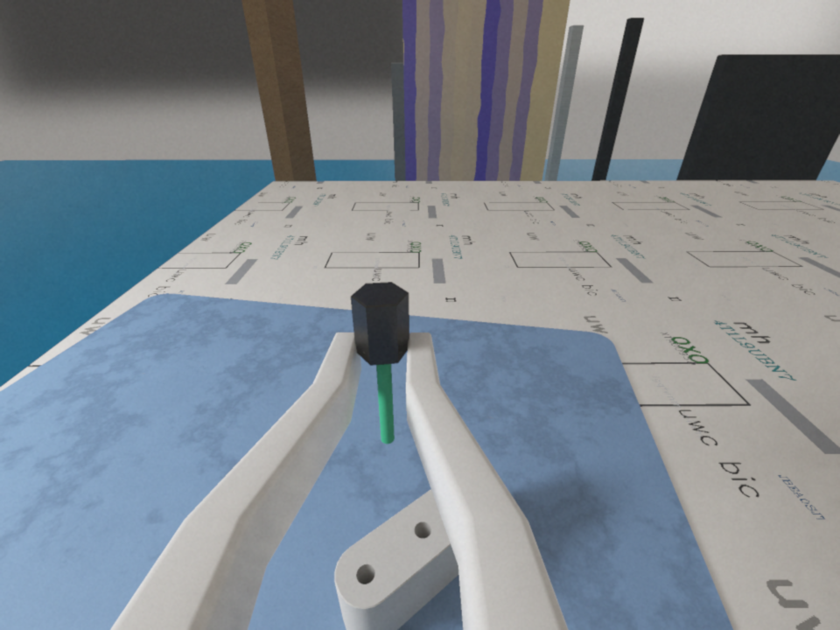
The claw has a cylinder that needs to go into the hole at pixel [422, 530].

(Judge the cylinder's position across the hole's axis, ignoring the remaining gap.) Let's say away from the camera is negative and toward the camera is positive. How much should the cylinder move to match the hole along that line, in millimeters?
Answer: +13.8 mm
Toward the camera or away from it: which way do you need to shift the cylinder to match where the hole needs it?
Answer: Toward
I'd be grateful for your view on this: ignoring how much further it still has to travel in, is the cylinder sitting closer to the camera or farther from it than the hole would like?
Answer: farther
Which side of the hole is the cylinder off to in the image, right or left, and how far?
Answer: Left, 12.7 mm
